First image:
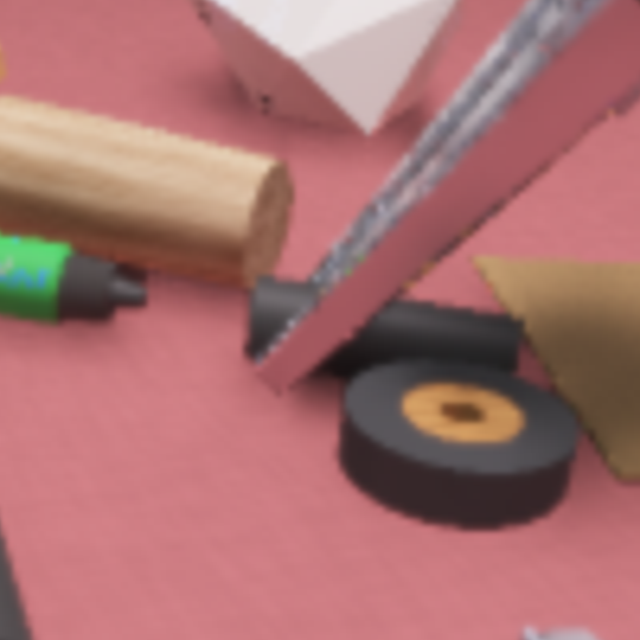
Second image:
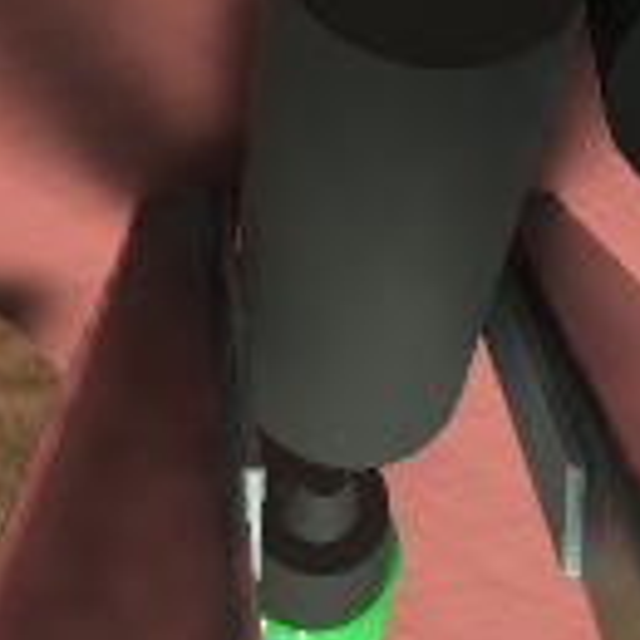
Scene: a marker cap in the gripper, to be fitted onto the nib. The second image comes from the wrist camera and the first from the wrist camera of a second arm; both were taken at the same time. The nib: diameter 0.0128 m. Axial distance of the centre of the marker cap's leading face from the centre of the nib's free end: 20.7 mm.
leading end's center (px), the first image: (253,317)
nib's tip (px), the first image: (145,298)
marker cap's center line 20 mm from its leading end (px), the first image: (360,335)
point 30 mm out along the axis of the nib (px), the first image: (303,324)
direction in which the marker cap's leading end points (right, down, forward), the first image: [-0.94, -0.16, 0.29]
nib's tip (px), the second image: (322,471)
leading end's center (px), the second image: (346,353)
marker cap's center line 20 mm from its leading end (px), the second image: (375,213)
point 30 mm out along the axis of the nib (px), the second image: (356,295)
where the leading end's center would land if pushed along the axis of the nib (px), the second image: (324,469)
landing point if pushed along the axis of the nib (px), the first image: (145,300)
